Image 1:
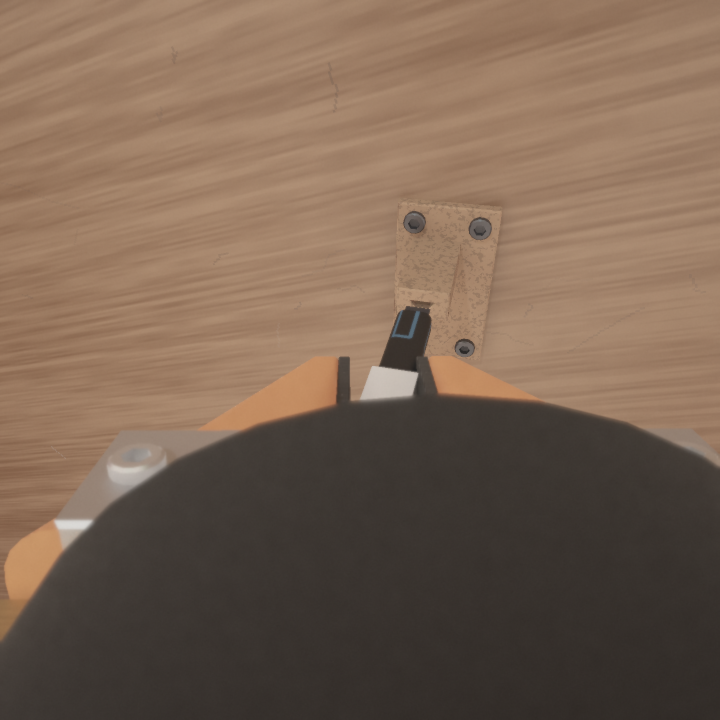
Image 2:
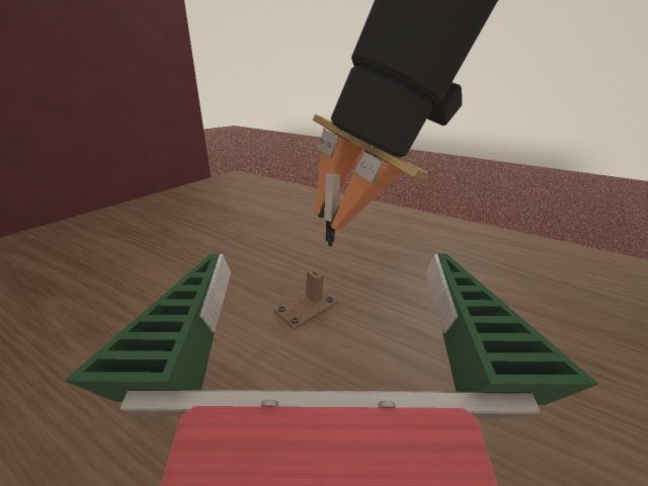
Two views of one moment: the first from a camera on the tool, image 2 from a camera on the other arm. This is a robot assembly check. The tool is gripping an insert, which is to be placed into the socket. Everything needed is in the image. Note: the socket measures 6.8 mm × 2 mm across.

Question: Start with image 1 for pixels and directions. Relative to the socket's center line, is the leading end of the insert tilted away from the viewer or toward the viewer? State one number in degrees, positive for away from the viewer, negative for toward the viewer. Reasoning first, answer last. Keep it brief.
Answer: Leading end at [418, 309]
20 mm back along its center line: [401, 364]
If it were straight, that would be at [402, 364]
The difference has a component of 0.3 px away from the viewer
At about 3.88 px/mm, that's 0.3 / 3.88 = 0.1 mm
Its tail end leans asin(0.1 / 20) = 0° that way
=> 0
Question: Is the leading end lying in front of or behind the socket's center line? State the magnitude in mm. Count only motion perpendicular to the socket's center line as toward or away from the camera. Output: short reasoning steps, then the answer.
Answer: Image 1: leading end at [418, 309], socket at [422, 305]
Image 2: leading end at [329, 245], socket at [315, 273]
Let g be the gap along the axis, d the offset away from image 1's camera, and s the offset to the right in image 1
s ≈ -0.6 mm
In image 1 it looks 1.2 mm out along the axis: 0.55 g + 0.83 d = 1.2
In image 2 it looks 26.1 mm out along the axis: 0.82 g - 0.32 d - 0.48 s = 26.1
Solving: g = 25.5 mm, d = -15.4 mm
=> In front, 15.4 mm
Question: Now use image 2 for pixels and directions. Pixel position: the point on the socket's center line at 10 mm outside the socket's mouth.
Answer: [315, 264]
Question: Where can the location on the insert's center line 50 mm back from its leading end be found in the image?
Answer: [332, 194]
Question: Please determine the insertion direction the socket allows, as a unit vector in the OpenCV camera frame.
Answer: [-0.05, 0.87, 0.48]
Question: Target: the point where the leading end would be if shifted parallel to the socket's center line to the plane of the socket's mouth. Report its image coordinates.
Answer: [328, 268]
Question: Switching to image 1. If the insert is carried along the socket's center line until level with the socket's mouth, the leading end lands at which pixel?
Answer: [433, 255]
